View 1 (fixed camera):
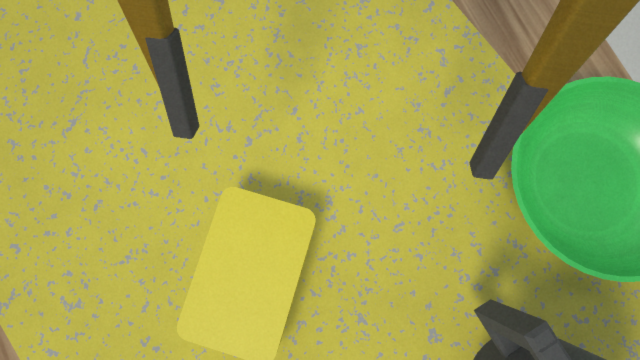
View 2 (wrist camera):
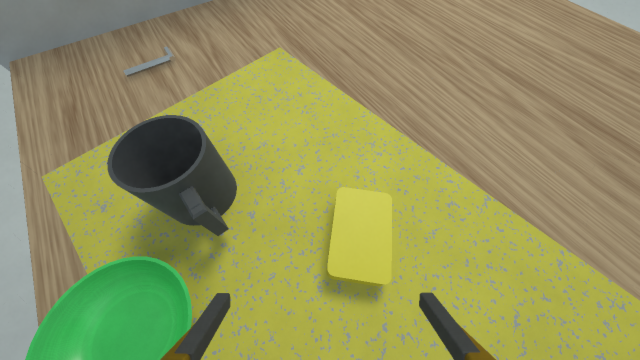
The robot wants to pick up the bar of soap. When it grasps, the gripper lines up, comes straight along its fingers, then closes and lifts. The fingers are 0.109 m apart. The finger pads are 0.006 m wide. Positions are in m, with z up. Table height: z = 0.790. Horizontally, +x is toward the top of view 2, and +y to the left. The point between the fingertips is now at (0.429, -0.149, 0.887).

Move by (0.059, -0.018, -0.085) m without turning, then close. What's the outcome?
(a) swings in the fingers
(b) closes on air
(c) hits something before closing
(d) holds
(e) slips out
d

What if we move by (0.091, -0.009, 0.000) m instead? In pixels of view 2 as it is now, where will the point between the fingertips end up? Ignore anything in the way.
(335, 165)

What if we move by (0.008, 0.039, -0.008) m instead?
(261, 285)

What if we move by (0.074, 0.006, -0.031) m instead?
(316, 202)

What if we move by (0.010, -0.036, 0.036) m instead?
(404, 273)

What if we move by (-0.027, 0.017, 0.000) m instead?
(292, 358)

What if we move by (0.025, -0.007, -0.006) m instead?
(335, 256)

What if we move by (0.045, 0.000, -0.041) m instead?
(323, 239)
